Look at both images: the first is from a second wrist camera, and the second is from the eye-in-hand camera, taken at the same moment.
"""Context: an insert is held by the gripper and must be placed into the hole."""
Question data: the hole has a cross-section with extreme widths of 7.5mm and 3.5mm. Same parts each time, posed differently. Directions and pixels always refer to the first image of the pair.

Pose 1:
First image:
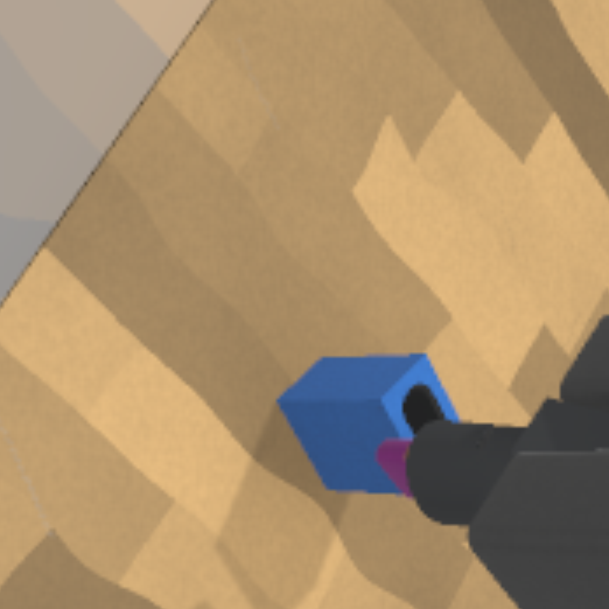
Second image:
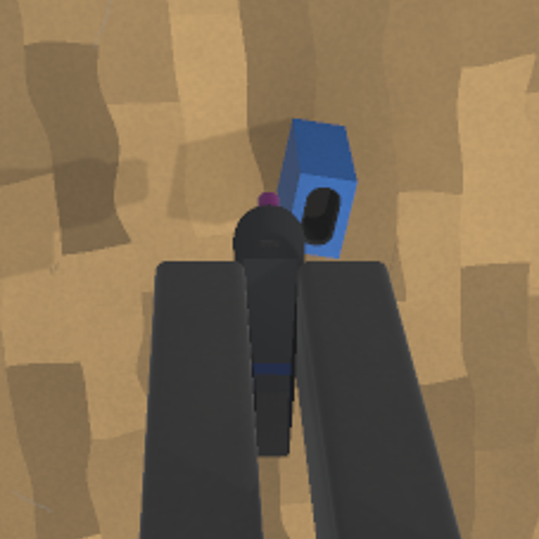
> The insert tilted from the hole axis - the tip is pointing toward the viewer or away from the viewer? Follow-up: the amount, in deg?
2 degrees away

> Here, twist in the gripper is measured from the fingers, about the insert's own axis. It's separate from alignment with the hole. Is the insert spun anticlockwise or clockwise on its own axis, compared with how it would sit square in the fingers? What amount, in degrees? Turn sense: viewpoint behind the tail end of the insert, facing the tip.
1 degree anticlockwise
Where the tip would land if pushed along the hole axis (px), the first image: (387, 468)

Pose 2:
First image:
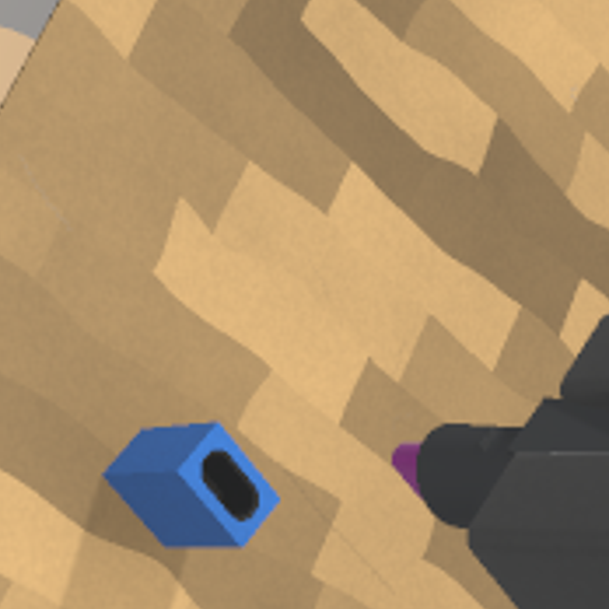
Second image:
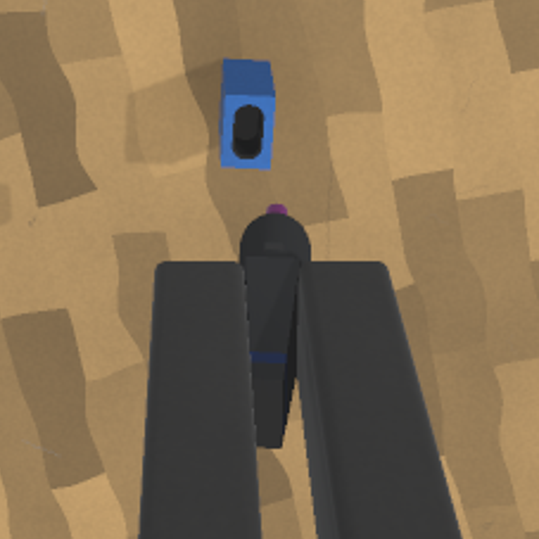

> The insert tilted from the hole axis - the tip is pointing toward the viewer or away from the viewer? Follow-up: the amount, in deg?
4 degrees away

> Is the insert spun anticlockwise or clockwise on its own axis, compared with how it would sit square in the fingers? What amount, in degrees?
0 degrees
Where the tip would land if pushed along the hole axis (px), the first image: (255, 479)

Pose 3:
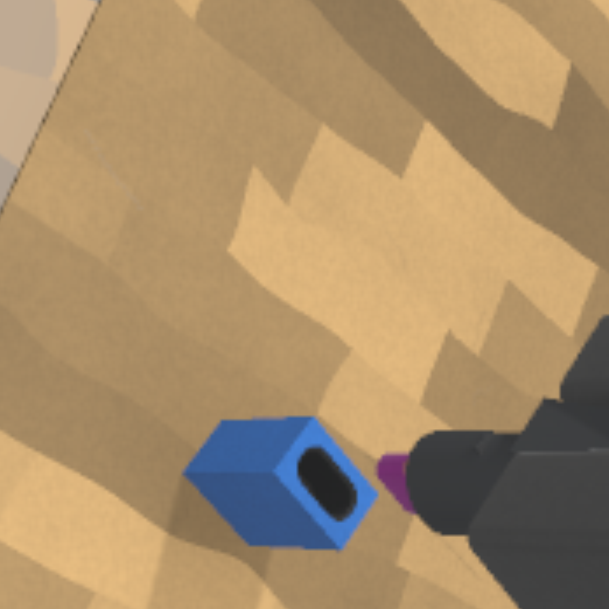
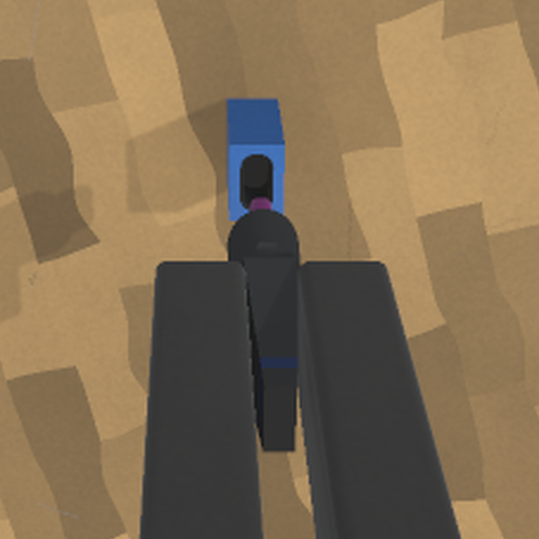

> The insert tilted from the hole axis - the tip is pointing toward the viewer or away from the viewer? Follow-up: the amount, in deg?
0 degrees

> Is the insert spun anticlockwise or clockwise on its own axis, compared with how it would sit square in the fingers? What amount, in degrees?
0 degrees
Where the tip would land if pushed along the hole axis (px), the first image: (327, 483)

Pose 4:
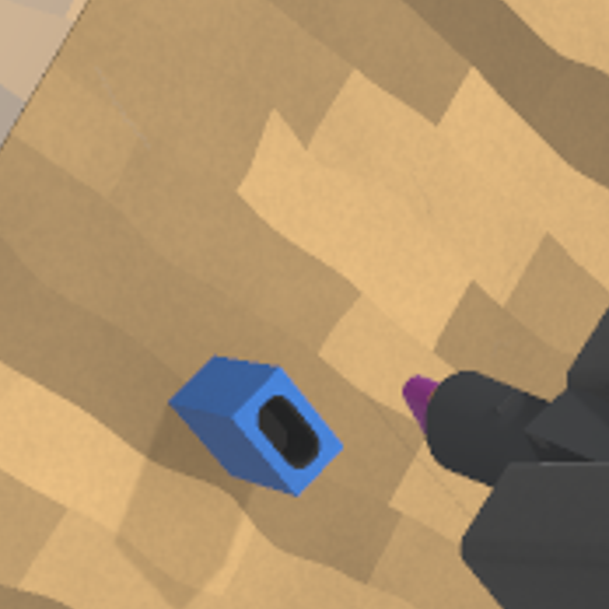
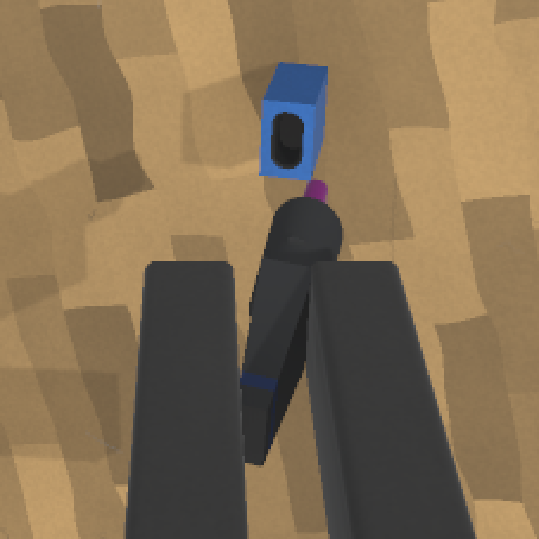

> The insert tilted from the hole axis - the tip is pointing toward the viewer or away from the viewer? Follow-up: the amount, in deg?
7 degrees toward

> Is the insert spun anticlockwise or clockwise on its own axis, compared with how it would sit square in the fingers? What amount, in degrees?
2 degrees clockwise
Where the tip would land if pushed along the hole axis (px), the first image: (327, 388)

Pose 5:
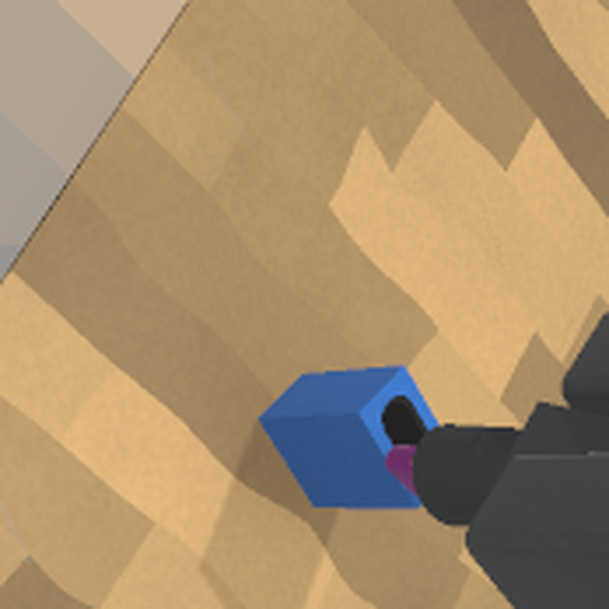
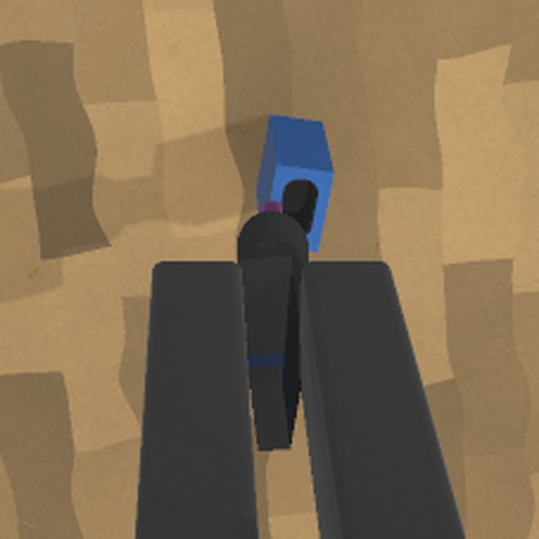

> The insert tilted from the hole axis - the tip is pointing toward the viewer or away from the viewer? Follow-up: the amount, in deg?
3 degrees away

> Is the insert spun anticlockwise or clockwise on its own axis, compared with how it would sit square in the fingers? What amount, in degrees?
7 degrees anticlockwise
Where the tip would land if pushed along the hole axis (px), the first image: (403, 473)

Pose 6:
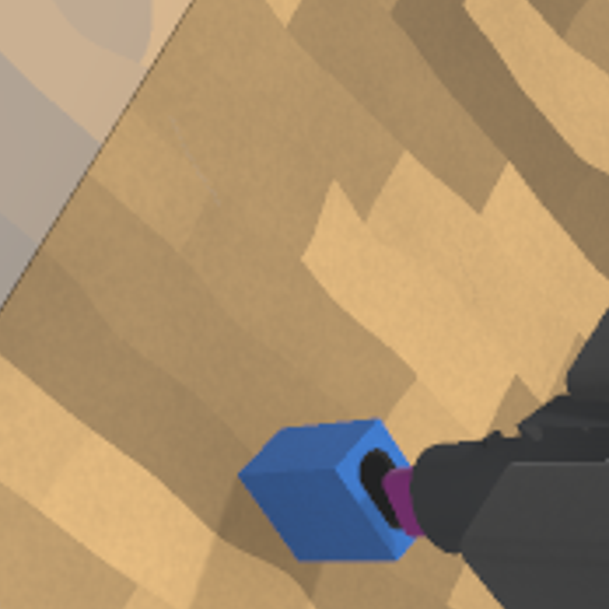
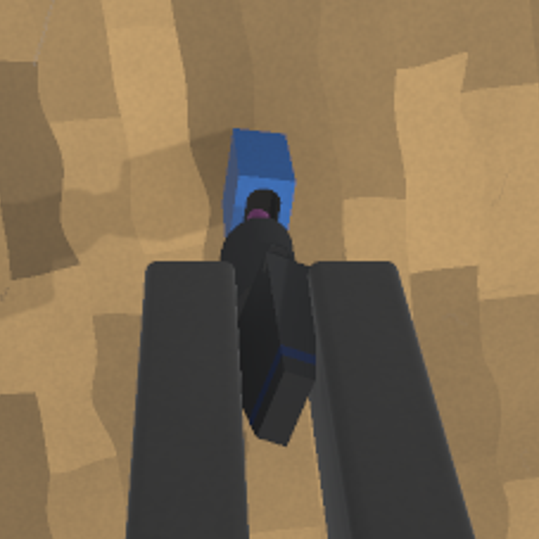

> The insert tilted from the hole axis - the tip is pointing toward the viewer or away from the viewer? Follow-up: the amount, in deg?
1 degree away

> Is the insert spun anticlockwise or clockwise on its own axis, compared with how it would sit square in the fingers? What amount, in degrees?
20 degrees clockwise
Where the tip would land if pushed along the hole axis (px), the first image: (385, 504)
